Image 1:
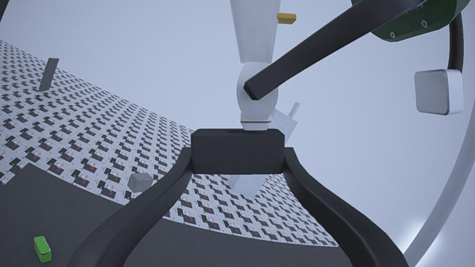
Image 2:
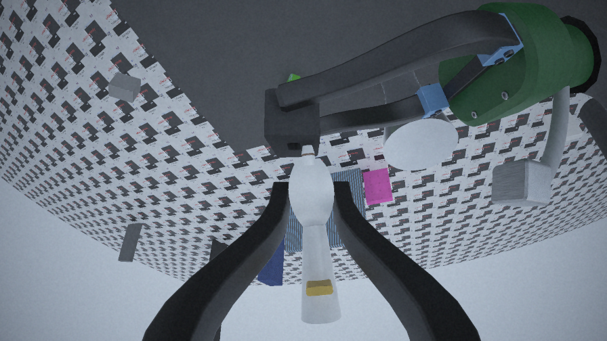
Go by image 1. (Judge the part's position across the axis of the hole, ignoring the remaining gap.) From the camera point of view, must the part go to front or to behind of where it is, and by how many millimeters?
To behind, 5.9 mm

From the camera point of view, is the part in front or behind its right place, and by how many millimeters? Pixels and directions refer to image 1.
In front, 5.9 mm

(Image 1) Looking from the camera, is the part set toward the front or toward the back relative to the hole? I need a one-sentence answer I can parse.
It is set toward the front.

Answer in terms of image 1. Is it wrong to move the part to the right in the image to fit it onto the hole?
Yes

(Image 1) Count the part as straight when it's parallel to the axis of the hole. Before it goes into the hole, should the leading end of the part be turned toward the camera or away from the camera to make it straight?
toward
